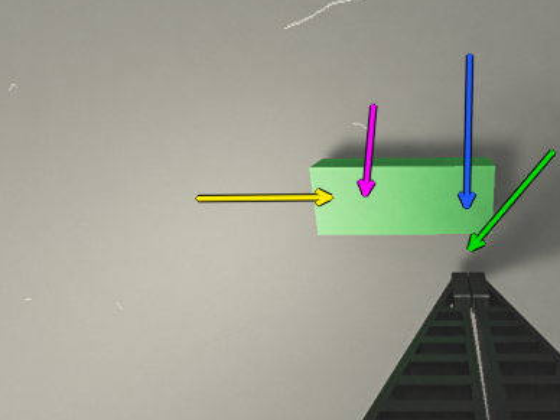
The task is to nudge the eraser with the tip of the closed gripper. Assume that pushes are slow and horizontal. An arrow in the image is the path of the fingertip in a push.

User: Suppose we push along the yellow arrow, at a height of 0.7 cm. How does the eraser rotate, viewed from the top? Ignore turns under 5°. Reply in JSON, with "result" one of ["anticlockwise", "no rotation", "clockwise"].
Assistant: {"result": "no rotation"}
